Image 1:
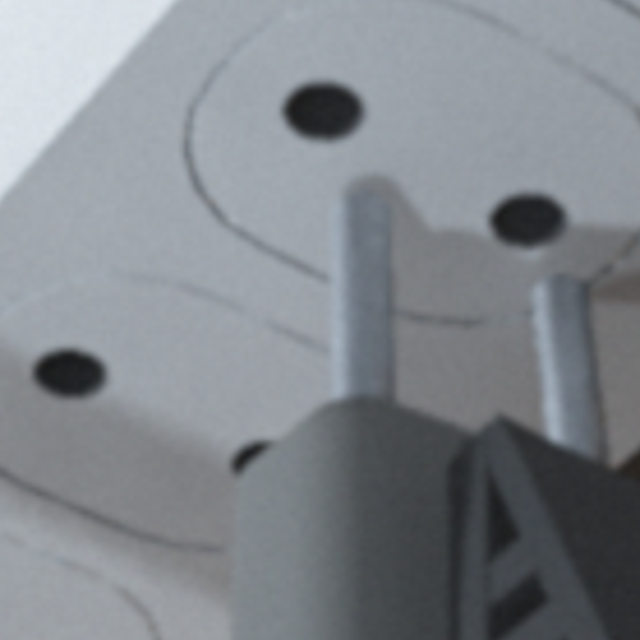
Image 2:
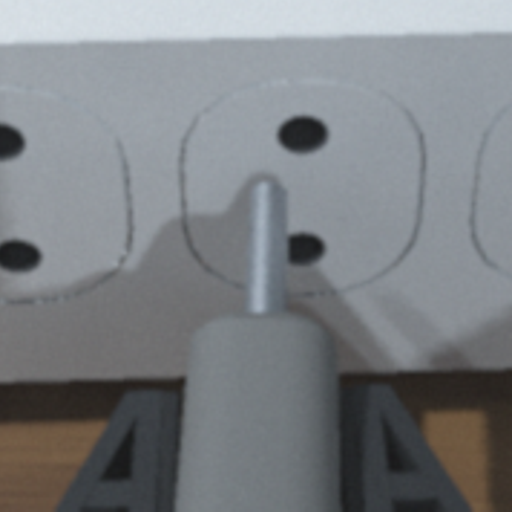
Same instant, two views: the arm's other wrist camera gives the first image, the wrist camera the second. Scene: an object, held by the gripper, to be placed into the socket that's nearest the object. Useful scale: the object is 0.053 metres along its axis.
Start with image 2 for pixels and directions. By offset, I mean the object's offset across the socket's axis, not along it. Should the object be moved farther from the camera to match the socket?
No

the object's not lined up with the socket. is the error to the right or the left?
to the left

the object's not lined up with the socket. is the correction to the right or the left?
to the right

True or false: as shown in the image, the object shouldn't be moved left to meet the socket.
True

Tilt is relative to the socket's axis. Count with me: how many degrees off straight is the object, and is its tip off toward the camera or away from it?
6 degrees, toward the camera.

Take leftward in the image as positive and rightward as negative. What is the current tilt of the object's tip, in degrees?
-3°

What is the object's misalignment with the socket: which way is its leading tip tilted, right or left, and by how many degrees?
Right, 3 degrees
